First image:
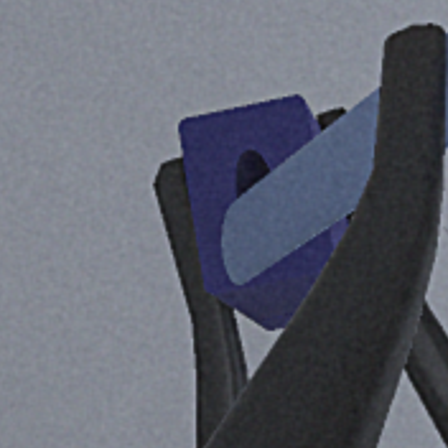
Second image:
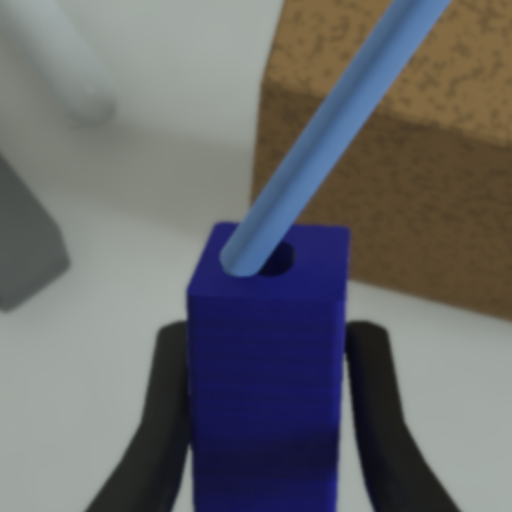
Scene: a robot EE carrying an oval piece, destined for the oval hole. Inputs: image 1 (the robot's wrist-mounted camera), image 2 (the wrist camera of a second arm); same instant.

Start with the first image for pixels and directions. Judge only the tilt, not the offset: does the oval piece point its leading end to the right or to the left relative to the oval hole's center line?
Left
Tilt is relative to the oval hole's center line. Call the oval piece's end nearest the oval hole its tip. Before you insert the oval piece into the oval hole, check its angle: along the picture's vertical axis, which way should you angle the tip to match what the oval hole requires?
Up
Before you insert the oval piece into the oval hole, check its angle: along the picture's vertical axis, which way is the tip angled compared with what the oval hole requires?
Down
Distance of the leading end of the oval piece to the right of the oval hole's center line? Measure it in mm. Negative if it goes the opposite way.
-1
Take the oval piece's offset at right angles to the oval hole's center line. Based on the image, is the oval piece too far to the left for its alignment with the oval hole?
Yes
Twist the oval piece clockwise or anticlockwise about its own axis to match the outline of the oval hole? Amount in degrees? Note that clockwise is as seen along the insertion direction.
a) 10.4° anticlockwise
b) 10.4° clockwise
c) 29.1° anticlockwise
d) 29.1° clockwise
a
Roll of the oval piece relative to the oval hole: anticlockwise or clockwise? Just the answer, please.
Clockwise
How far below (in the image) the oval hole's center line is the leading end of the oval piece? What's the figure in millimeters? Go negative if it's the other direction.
6
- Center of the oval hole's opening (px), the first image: (255, 192)
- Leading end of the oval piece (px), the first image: (237, 243)
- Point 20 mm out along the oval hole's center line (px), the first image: (216, 148)
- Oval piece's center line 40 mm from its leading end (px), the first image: (423, 108)
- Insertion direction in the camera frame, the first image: [0.02, 0.25, 0.97]
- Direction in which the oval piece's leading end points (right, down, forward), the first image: [-0.51, 0.34, 0.79]
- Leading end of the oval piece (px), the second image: (239, 261)
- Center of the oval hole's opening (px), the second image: (273, 257)
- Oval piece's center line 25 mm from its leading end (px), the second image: (411, 15)
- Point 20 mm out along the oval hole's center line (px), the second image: (275, 34)
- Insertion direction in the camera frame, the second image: [-0.01, 0.89, 0.46]
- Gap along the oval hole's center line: 2 mm
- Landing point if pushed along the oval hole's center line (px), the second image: (239, 277)
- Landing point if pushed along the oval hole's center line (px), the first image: (240, 245)
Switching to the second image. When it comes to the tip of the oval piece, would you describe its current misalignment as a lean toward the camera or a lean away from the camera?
Away
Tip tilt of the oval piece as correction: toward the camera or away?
As correction, the tip should be tilted 2.9° toward the camera.
